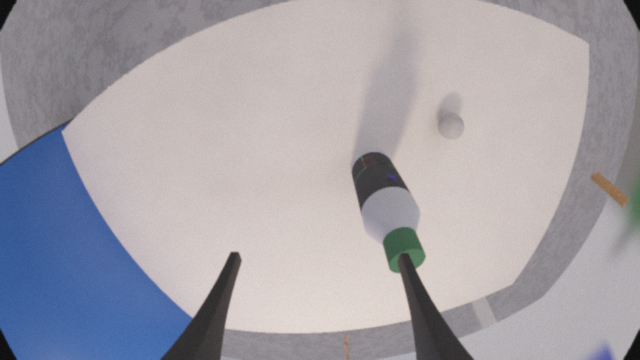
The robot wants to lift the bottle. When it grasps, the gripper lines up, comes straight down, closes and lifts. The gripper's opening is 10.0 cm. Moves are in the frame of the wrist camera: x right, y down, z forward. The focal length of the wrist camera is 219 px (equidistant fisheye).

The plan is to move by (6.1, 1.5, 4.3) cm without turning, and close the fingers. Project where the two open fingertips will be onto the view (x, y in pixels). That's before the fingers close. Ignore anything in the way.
(333, 257) and (443, 250)

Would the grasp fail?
Yes
